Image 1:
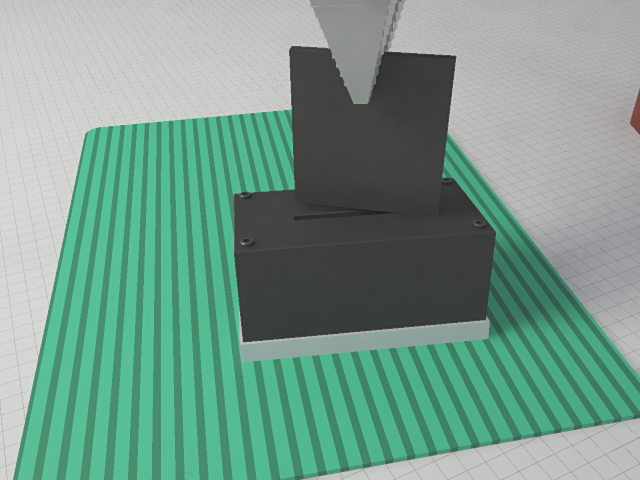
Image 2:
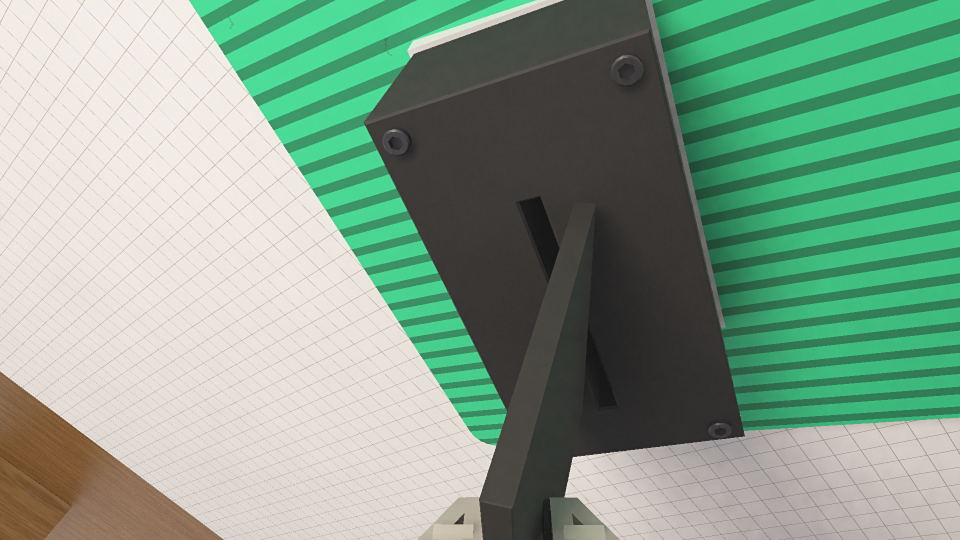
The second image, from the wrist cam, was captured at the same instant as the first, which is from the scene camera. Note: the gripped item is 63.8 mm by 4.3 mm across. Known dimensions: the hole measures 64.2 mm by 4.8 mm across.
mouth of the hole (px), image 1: (366, 212)
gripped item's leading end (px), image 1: (365, 207)
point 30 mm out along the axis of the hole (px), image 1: (366, 148)
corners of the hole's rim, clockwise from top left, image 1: (293, 215), (435, 204), (438, 209), (294, 219)
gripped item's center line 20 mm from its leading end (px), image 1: (367, 168)
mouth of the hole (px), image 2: (572, 315)
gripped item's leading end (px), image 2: (579, 318)
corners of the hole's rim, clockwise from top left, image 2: (518, 203), (540, 198), (617, 406), (599, 409)
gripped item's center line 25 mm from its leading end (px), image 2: (559, 399)
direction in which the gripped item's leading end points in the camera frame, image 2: [0.28, -0.60, 0.75]
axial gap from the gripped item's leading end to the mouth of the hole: 2 mm
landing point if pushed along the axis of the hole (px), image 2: (579, 314)
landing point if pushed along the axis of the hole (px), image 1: (365, 210)

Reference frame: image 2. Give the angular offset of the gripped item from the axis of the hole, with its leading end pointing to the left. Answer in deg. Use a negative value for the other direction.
-8

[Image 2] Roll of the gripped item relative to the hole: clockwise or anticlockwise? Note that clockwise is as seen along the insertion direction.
clockwise

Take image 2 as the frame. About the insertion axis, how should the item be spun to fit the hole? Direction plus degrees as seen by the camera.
CCW 19°

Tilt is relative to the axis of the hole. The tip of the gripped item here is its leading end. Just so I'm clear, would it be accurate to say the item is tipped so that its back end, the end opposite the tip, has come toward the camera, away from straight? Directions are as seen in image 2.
No

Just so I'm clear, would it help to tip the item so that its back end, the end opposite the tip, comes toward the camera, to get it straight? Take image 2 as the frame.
Yes
